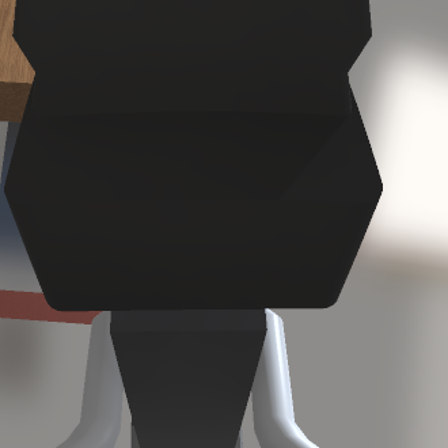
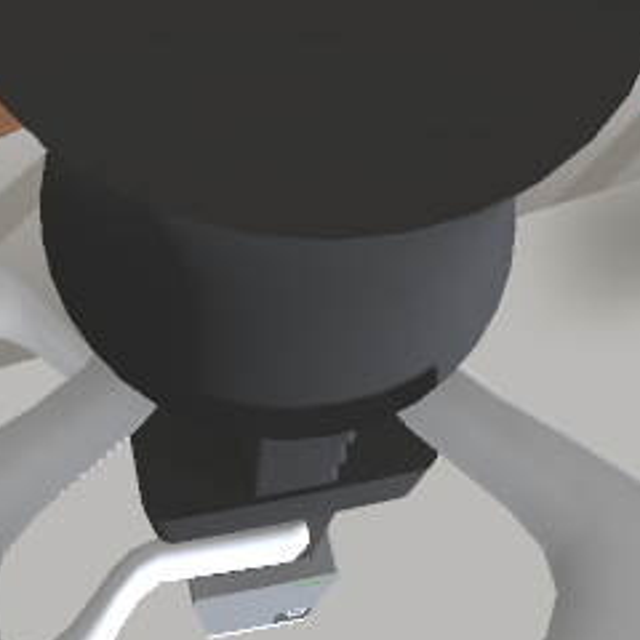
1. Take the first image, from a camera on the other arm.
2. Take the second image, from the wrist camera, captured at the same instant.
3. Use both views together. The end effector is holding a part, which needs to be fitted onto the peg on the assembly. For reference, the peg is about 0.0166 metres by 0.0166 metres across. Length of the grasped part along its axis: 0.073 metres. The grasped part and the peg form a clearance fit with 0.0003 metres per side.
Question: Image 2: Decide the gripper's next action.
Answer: It's lined up and straight, so guide it straight on.

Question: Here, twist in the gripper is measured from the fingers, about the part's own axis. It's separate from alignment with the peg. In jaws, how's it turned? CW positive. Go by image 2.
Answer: -11°

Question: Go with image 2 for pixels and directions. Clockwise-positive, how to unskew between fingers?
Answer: +11°
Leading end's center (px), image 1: (190, 197)
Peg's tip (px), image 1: (187, 266)
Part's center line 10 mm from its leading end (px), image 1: (191, 117)
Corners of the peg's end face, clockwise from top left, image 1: (117, 211), (255, 210), (267, 330), (109, 332)
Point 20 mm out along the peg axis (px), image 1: (188, 130)
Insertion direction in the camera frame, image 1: [0.00, 0.46, 0.89]
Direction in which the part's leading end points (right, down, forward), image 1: [0.00, 0.46, 0.89]
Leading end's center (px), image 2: (262, 397)
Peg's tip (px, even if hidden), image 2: (259, 422)
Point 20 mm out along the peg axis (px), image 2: (263, 369)
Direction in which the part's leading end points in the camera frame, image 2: [0.00, 0.44, 0.90]
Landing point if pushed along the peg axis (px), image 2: (260, 425)
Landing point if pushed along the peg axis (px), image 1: (189, 266)
